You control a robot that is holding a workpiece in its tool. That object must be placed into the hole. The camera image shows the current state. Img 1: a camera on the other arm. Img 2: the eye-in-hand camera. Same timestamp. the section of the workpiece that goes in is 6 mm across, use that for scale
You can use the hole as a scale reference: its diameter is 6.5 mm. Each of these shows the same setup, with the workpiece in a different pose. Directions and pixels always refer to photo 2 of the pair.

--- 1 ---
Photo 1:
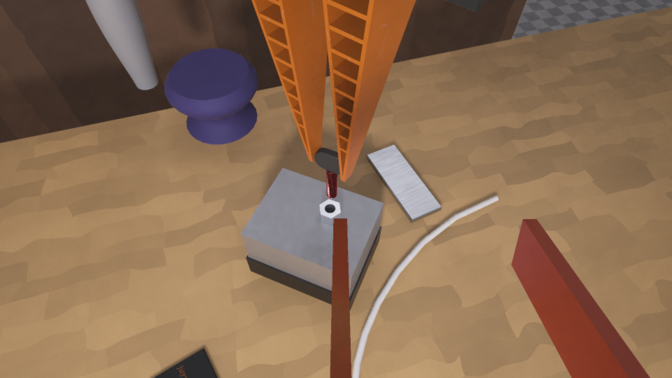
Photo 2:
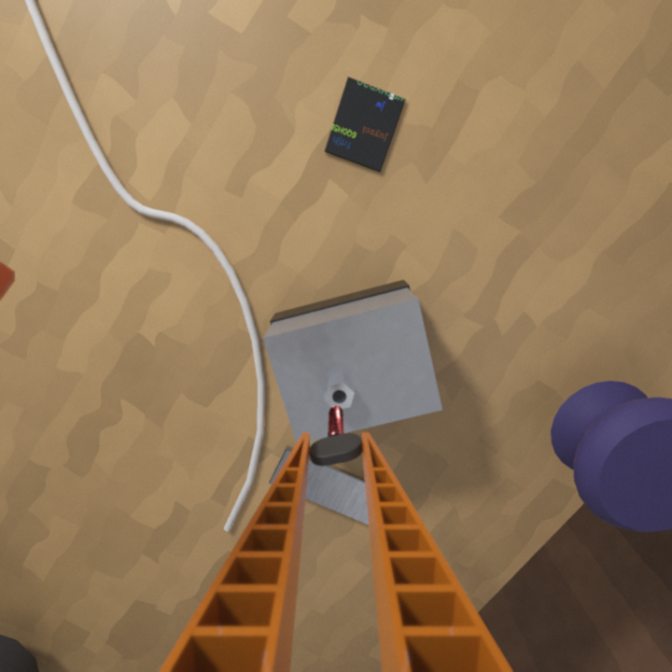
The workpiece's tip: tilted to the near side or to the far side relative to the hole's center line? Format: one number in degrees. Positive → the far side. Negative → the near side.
0
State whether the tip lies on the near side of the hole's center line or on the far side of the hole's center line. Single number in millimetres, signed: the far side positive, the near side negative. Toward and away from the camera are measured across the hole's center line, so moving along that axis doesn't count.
0
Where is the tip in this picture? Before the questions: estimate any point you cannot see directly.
(335, 412)
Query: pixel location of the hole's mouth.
(339, 396)

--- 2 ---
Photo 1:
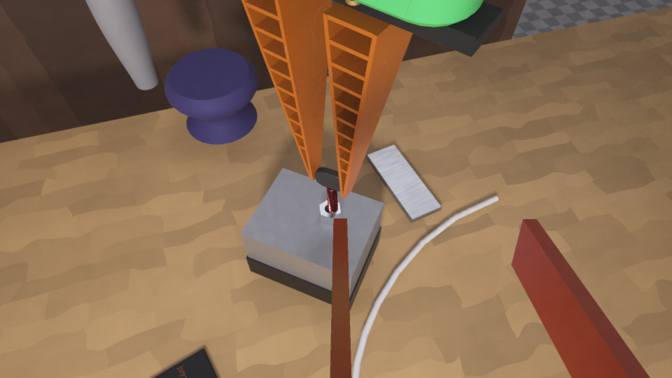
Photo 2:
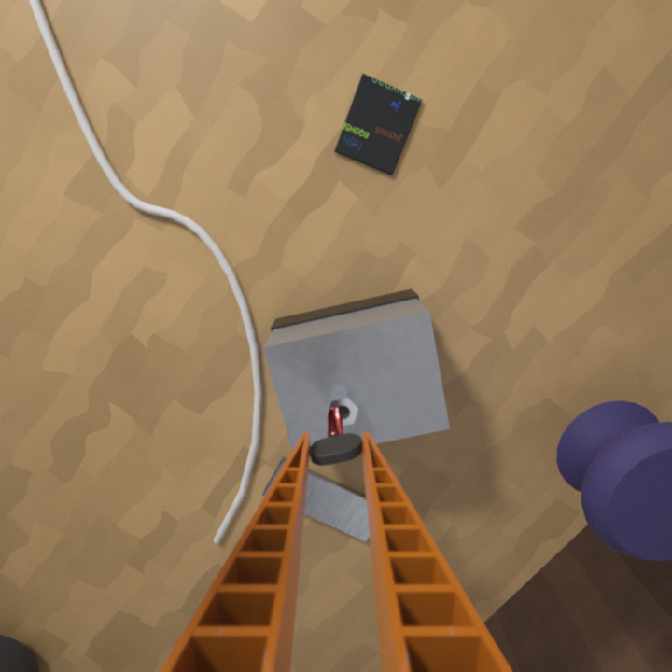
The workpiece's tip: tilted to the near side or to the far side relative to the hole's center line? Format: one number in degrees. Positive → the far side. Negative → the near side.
2
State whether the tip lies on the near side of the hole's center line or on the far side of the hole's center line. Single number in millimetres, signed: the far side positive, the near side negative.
-1
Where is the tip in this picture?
(334, 413)
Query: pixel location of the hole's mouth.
(342, 412)

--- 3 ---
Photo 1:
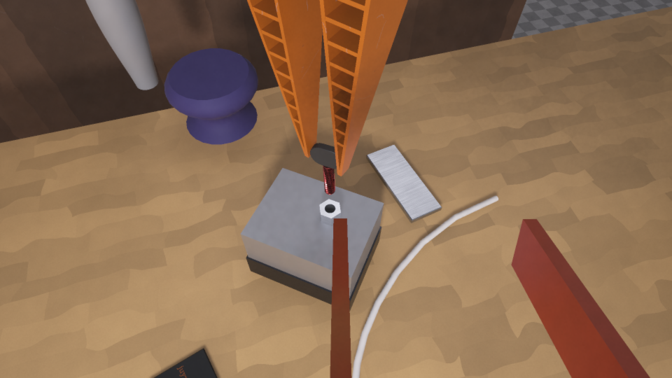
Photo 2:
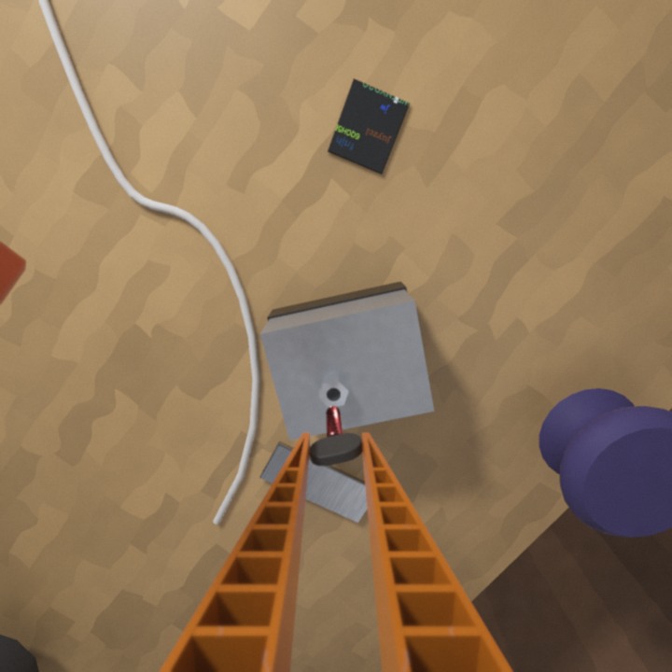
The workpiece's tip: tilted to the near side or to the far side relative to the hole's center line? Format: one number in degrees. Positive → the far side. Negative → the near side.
0
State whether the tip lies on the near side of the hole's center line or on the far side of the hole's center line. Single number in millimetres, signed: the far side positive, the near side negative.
0
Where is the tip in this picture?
(333, 412)
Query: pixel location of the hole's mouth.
(333, 394)
